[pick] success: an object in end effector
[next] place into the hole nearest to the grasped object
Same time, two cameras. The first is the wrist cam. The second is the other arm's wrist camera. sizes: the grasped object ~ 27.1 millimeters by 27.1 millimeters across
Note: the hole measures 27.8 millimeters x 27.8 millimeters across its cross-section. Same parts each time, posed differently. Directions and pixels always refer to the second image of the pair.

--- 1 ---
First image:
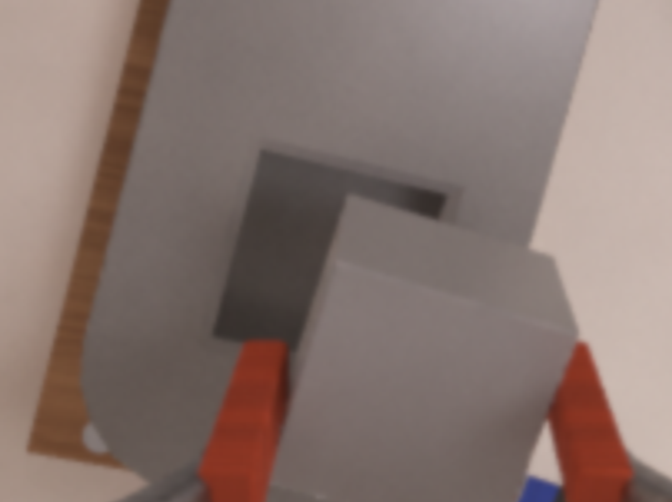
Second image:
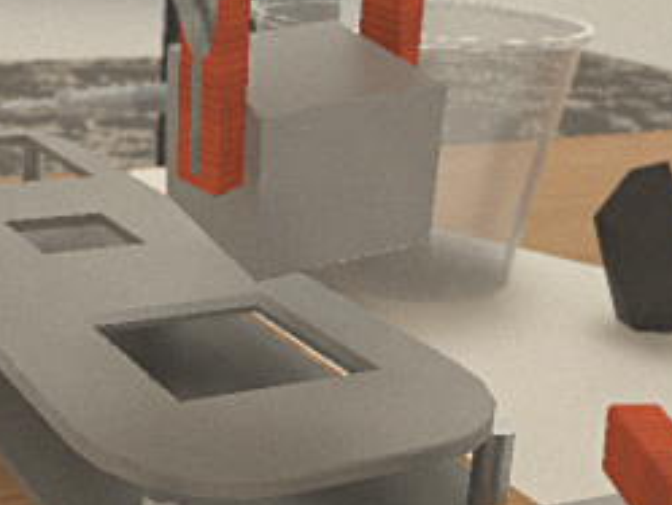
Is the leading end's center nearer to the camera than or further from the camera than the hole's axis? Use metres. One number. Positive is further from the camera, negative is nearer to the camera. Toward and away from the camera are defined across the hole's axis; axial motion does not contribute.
0.0051

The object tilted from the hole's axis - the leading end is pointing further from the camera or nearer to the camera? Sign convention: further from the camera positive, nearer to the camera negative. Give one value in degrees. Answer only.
12

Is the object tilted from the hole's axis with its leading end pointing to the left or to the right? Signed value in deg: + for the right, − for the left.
1

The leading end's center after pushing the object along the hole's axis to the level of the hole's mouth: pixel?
[283, 333]

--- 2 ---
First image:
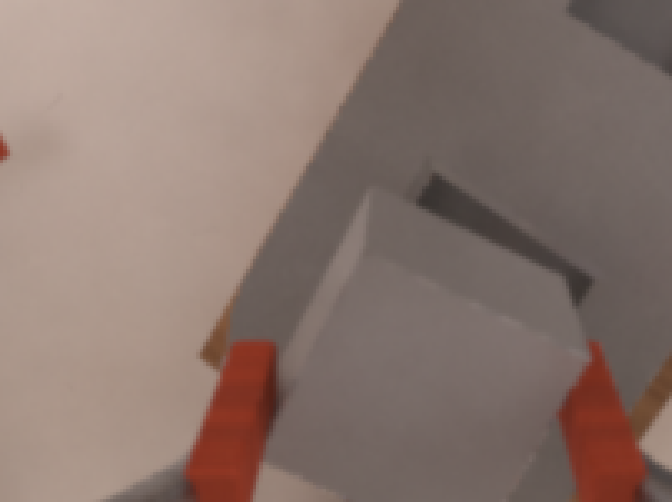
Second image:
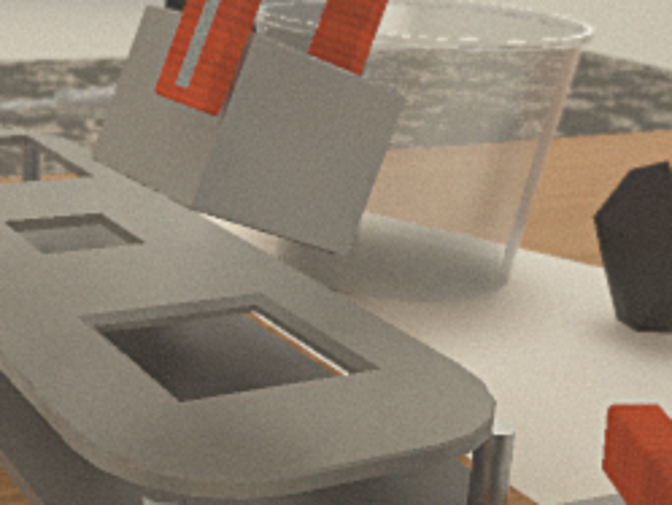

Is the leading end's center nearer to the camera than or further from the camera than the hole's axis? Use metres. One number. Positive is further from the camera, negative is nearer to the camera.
0.0009

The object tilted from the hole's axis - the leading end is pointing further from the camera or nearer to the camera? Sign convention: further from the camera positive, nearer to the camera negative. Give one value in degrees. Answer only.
-12

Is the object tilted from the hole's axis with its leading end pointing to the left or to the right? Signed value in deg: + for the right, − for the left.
-17

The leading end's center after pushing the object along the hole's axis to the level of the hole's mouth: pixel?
[206, 337]

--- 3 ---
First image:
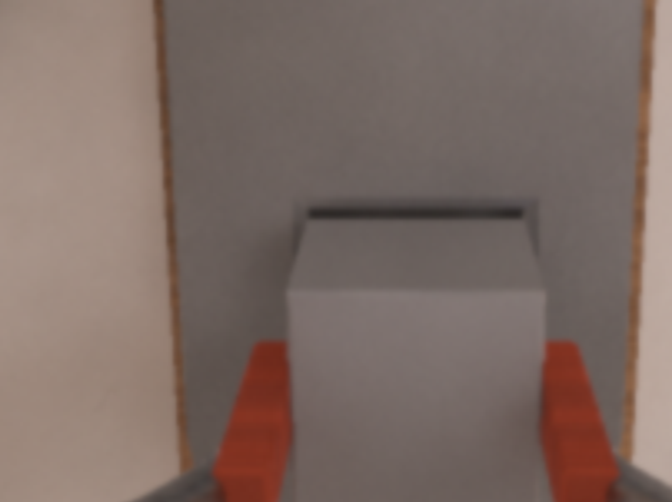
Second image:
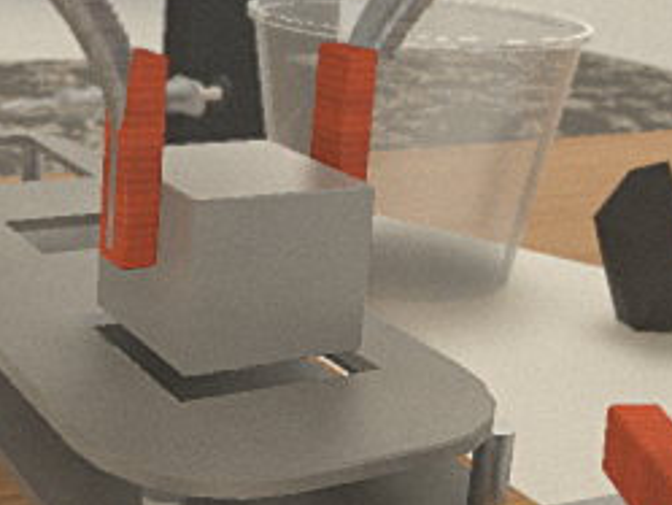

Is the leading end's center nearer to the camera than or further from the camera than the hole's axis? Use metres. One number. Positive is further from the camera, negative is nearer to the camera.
0.0000

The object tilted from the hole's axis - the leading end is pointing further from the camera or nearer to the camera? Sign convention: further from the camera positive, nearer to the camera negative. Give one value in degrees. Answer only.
0

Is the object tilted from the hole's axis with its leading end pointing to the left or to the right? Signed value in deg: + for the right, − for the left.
0

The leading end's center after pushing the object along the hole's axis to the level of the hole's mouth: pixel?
[223, 341]

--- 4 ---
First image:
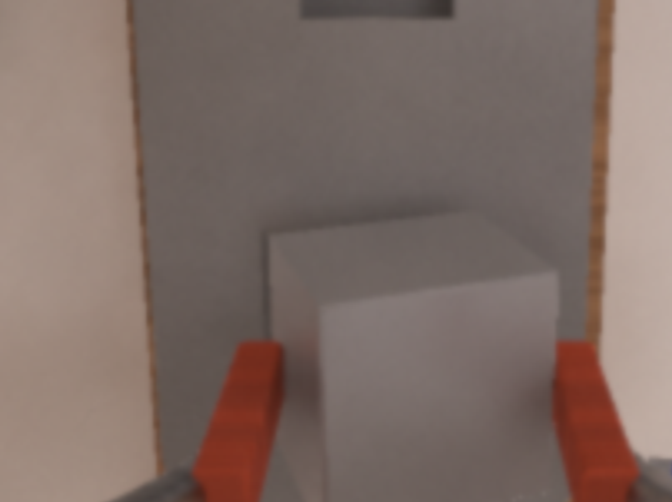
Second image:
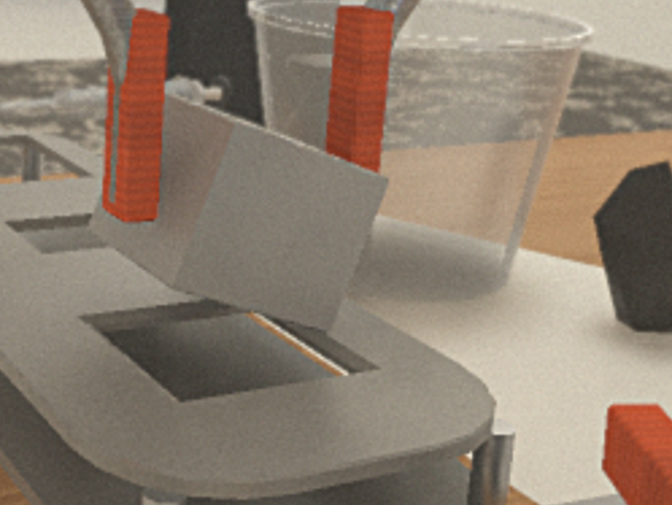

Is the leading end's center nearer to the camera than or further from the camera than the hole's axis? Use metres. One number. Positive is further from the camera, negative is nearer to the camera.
0.0048

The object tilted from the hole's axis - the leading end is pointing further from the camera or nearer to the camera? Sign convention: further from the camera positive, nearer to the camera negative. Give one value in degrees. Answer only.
-11

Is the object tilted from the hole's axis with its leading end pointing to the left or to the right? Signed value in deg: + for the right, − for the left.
-17

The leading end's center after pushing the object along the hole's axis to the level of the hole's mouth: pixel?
[201, 327]

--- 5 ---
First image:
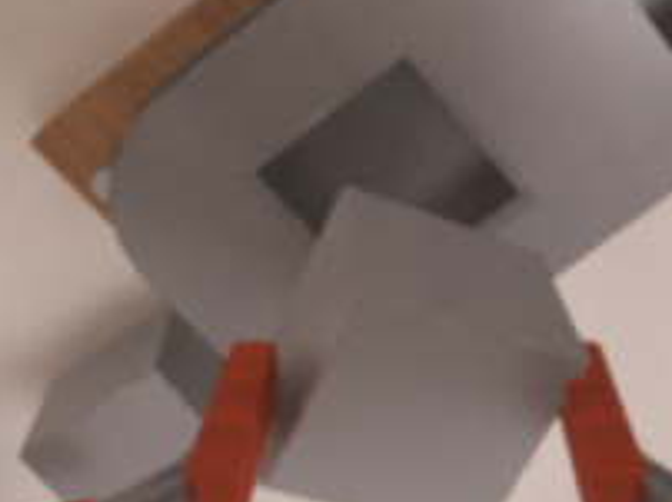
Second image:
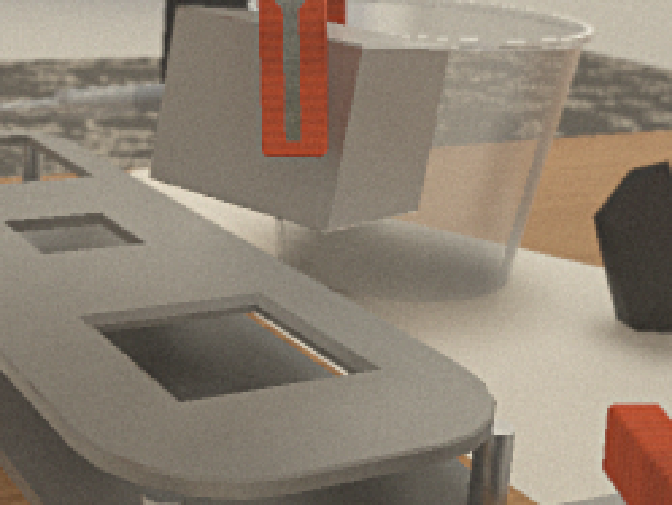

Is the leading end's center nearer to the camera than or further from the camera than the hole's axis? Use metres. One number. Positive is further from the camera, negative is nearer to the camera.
-0.0006

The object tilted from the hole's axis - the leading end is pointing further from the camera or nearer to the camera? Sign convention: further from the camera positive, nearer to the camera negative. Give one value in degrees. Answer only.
-4

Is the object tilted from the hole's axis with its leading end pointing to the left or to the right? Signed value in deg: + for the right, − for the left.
-6

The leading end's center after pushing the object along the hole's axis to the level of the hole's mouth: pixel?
[273, 347]

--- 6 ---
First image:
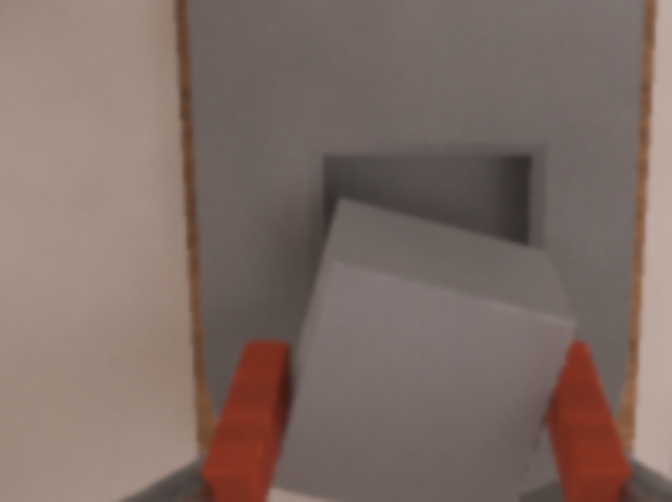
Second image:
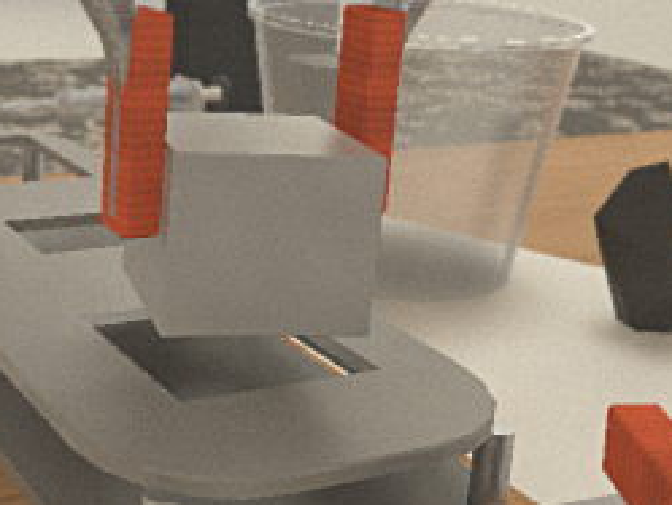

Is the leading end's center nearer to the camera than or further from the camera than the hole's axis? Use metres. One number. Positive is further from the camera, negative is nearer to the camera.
-0.0058

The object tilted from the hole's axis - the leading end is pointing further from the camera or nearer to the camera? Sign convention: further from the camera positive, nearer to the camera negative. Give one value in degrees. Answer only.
-2

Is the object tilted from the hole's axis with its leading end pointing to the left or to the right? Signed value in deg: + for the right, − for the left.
-1

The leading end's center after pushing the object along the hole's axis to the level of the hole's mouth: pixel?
[234, 358]
